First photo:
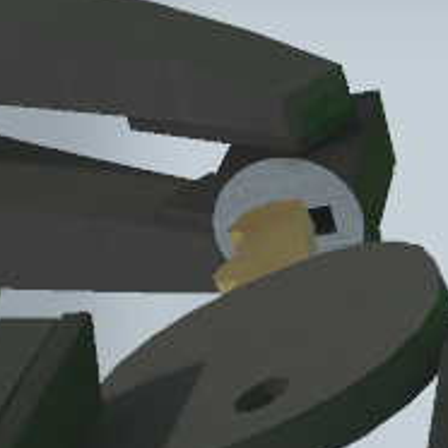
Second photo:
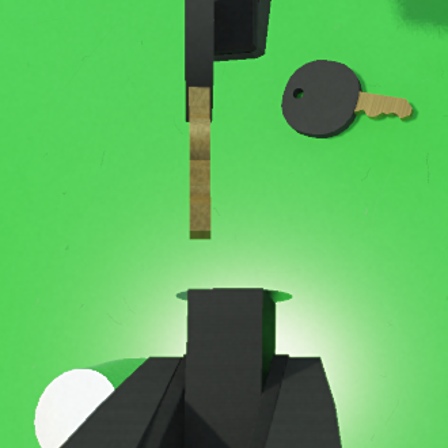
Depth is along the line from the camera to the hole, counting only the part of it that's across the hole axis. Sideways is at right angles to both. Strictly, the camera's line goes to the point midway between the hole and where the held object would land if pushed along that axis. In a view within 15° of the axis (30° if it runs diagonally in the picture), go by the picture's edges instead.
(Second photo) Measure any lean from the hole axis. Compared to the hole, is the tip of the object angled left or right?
Right.
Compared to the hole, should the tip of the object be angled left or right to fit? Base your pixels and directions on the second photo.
Left.
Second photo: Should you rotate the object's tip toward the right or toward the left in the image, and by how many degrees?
Toward the left, 2°
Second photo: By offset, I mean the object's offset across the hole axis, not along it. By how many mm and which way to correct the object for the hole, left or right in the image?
4.4 mm right
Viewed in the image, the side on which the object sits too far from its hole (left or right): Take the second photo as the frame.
Left
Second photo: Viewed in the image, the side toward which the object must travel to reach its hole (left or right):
Right
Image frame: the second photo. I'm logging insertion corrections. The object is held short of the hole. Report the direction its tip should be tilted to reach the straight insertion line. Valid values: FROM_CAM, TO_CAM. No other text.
FROM_CAM
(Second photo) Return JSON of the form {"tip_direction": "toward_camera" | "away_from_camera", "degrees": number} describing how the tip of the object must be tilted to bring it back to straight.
{"tip_direction": "away_from_camera", "degrees": 13}
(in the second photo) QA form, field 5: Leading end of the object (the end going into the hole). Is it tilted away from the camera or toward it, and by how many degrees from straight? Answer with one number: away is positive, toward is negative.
-13°
